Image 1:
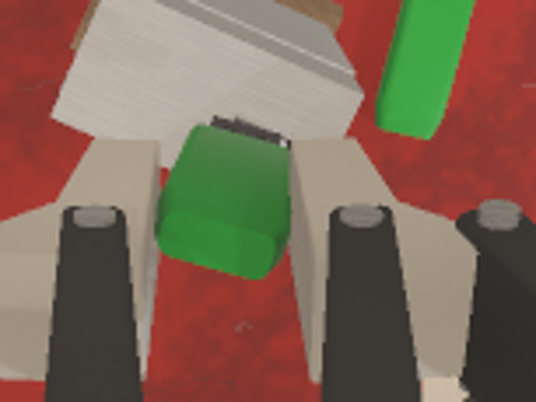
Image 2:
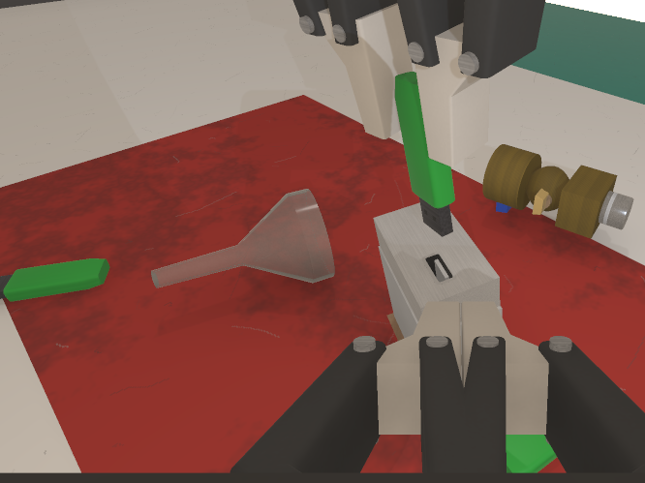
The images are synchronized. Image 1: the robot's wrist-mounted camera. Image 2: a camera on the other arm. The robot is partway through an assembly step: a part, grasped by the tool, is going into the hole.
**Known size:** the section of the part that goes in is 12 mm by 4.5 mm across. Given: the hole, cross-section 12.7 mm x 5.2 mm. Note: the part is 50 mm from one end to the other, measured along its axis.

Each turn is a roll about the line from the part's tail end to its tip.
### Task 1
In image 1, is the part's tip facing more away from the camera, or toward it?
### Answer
away
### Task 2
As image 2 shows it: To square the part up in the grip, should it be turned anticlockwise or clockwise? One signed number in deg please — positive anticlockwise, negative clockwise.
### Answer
+15
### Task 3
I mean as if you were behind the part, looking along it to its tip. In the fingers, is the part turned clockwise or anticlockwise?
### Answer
clockwise
